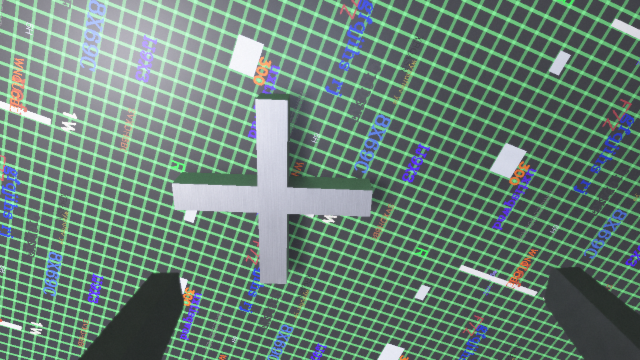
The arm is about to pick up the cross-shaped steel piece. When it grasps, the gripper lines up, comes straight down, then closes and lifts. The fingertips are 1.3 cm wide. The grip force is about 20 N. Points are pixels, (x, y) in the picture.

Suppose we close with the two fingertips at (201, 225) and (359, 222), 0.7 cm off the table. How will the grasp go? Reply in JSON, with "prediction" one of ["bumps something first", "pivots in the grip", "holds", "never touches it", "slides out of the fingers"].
{"prediction": "holds"}
